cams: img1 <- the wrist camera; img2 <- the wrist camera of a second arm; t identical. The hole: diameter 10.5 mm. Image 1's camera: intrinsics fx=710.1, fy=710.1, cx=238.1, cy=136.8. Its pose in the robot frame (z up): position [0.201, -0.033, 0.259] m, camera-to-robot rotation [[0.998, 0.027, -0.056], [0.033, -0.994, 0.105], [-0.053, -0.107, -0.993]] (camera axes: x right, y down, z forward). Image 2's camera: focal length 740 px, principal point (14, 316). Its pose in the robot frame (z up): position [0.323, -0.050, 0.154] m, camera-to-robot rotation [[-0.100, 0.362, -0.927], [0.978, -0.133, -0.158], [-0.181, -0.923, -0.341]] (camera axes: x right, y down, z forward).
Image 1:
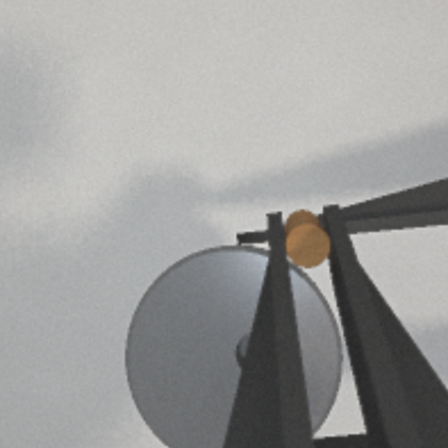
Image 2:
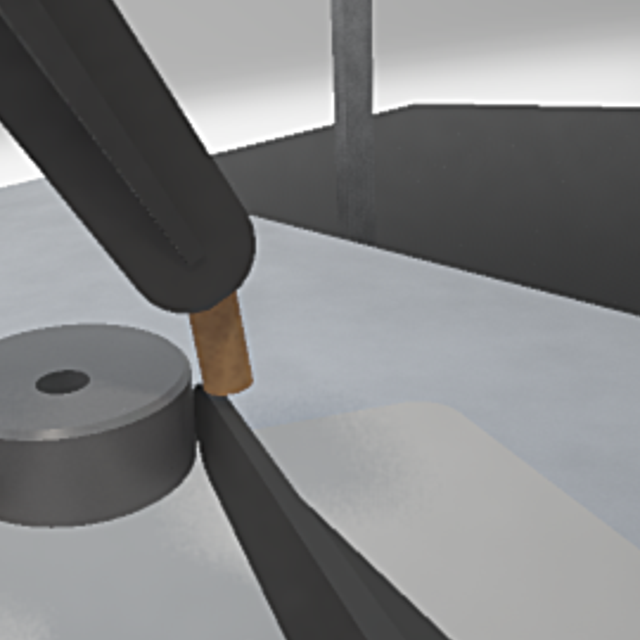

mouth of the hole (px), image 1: (258, 353)
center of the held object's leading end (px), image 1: (302, 227)
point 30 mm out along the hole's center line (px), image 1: (252, 379)
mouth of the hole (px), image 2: (62, 381)
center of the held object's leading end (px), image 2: (228, 383)
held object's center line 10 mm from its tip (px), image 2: (217, 330)
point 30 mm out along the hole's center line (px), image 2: (41, 226)
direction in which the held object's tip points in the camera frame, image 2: [0.27, 0.91, 0.32]
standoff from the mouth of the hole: 1.4 mm
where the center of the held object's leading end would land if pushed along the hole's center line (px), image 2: (228, 390)
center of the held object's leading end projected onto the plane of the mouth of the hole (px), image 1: (302, 227)
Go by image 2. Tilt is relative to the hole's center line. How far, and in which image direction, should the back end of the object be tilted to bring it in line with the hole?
7° to the right
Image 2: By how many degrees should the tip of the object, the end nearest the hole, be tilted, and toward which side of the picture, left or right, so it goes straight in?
7° to the left
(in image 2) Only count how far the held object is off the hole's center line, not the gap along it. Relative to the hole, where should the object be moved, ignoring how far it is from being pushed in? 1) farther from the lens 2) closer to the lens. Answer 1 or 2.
1
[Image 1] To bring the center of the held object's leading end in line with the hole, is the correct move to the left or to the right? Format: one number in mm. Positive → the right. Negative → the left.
-10.3
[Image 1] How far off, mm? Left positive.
-10.3 mm
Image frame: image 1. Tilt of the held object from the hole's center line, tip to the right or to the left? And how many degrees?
0 degrees
